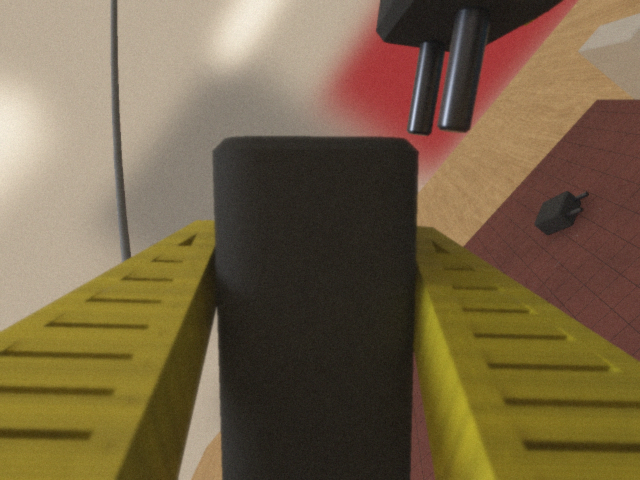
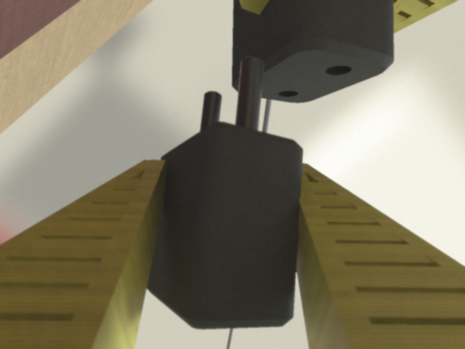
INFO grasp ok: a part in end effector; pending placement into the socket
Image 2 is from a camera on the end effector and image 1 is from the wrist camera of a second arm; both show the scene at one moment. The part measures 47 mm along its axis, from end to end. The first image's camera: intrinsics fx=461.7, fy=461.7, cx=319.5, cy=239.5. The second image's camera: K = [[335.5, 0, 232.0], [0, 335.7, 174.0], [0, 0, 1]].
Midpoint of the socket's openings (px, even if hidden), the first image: (299, 146)
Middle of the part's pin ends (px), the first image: (433, 133)
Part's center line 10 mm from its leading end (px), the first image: (444, 65)
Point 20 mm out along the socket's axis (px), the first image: (298, 6)
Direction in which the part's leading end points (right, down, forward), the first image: [-0.12, 0.97, 0.19]
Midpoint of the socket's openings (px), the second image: (310, 83)
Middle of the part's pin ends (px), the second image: (230, 79)
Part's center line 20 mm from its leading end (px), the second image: (221, 169)
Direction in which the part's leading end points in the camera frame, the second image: [0.10, -0.98, 0.18]
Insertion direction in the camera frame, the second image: [0.02, -1.00, 0.06]
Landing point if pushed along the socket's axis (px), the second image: (231, 69)
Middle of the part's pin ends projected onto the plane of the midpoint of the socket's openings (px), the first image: (432, 147)

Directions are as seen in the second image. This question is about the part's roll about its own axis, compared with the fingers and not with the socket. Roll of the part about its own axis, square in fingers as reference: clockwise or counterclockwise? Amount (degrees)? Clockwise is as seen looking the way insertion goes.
25° clockwise

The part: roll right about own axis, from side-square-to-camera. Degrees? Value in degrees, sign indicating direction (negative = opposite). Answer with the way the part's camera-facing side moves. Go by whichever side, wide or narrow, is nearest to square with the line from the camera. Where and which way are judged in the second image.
+24

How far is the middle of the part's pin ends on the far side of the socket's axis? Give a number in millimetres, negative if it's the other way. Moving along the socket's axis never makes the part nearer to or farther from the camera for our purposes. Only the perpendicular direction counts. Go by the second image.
-10.3

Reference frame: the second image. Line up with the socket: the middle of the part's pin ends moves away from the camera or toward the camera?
Away

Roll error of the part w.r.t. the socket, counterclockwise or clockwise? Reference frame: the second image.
Clockwise

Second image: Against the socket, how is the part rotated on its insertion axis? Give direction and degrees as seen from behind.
Clockwise 2°

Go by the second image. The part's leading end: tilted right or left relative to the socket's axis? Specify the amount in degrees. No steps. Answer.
4° right

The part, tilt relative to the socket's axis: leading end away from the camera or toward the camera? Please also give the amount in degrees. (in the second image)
8° away

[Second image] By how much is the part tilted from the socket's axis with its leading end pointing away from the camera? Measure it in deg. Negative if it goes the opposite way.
+8

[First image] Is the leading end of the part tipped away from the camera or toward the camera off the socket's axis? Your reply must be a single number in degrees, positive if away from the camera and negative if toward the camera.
+3
